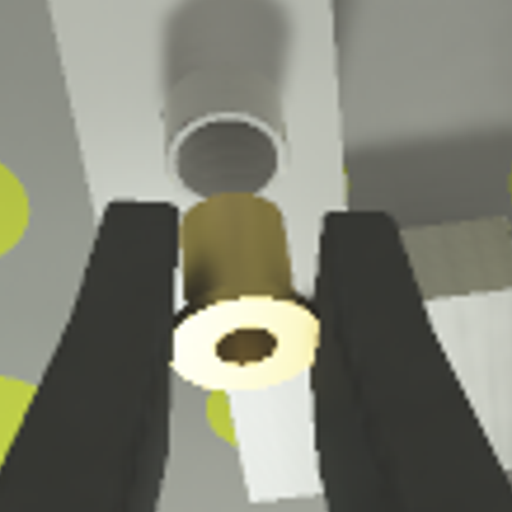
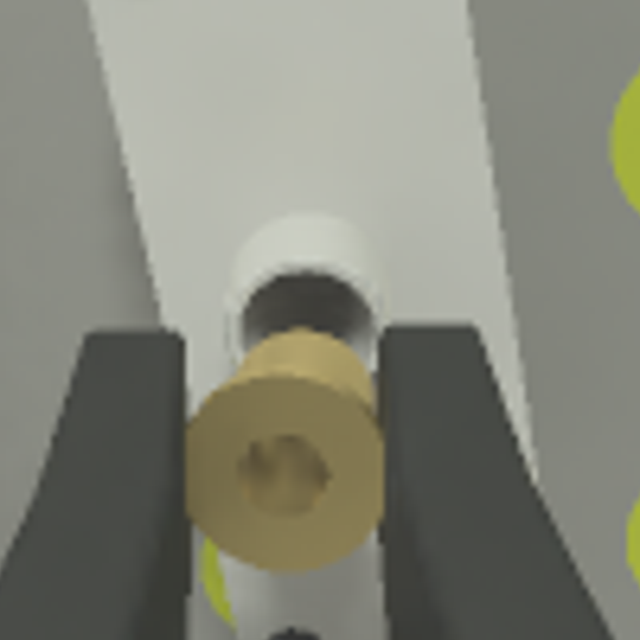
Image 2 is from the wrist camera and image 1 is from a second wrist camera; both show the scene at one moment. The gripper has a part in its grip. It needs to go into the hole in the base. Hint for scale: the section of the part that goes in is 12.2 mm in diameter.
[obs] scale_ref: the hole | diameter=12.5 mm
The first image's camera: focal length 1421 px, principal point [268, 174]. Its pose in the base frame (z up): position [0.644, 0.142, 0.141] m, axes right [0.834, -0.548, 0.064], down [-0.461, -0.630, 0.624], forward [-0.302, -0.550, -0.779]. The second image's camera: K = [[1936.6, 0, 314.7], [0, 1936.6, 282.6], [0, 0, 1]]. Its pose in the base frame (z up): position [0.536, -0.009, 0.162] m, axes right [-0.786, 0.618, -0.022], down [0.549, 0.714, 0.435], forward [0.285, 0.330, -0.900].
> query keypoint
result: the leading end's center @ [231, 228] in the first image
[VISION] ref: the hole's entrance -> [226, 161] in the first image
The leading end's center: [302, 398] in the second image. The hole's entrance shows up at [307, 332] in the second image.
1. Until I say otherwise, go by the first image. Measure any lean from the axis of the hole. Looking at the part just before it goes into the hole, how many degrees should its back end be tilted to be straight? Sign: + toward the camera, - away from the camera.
+9°
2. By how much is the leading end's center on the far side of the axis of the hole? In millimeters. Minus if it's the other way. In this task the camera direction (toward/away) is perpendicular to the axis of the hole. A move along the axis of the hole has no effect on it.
0
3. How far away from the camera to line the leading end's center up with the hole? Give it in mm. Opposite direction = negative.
0
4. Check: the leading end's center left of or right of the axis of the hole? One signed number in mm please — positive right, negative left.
0
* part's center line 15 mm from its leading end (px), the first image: [244, 334]
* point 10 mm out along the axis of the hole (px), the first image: [230, 214]
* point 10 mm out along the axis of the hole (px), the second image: [304, 385]
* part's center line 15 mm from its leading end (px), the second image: [285, 467]
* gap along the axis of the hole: 12 mm
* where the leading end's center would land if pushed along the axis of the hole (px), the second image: [306, 332]
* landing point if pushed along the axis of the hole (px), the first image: [227, 161]
